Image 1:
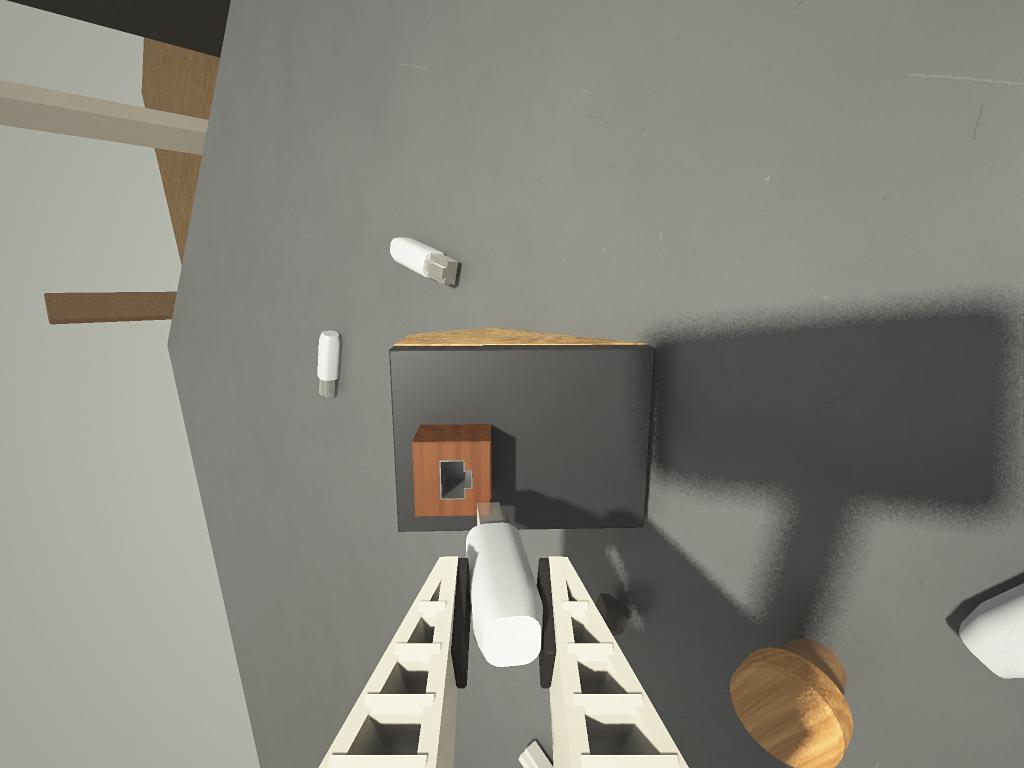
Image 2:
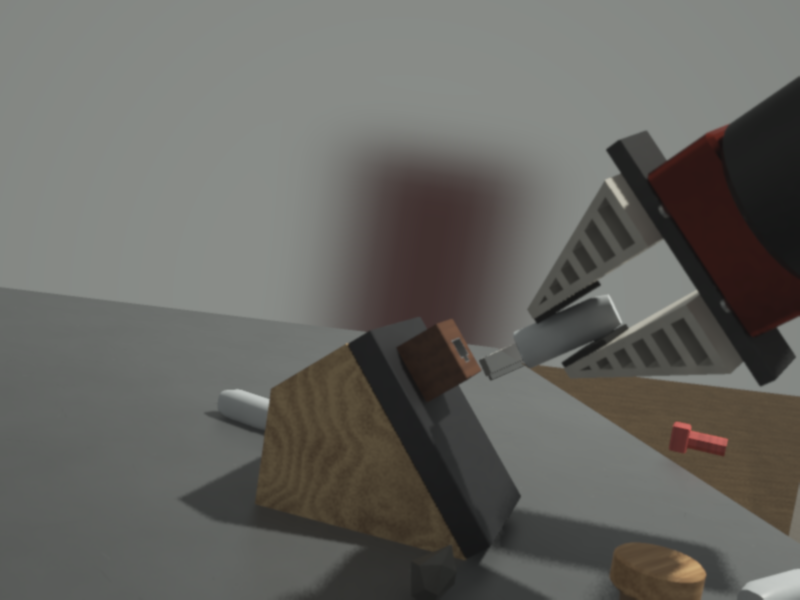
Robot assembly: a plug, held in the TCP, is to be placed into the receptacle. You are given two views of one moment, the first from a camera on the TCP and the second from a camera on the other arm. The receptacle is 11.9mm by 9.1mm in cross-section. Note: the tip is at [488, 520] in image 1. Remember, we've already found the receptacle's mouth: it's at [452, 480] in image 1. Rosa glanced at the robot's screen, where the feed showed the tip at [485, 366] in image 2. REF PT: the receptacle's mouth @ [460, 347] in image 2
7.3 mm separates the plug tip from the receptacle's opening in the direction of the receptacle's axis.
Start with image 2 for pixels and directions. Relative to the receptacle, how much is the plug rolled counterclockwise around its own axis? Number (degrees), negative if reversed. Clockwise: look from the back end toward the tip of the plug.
0.0

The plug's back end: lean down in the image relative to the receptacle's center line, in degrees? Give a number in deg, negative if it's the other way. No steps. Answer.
5.1

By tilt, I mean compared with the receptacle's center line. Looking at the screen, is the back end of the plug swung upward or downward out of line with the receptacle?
downward

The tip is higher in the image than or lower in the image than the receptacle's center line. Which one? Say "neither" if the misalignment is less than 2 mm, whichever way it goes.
lower

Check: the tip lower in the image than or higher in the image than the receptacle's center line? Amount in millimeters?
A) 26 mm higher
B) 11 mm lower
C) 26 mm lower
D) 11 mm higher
B

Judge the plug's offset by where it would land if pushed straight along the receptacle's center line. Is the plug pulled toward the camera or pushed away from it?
pulled

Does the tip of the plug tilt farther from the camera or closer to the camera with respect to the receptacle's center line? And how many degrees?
closer, 1.6 degrees
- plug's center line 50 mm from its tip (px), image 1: [511, 636]
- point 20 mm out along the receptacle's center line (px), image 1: [447, 510]
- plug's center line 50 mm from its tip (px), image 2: [611, 310]
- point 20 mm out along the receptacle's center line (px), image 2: [504, 322]
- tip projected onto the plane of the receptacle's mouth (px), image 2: [468, 375]
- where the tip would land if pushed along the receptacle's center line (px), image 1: [487, 509]

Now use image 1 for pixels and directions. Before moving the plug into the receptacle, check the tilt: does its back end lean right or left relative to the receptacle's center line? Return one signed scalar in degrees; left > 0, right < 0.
-4.9

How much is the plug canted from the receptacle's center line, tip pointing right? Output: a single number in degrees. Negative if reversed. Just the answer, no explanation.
-4.9

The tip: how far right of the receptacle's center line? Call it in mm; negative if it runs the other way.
12

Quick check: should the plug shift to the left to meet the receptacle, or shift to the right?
It should shift to the left.
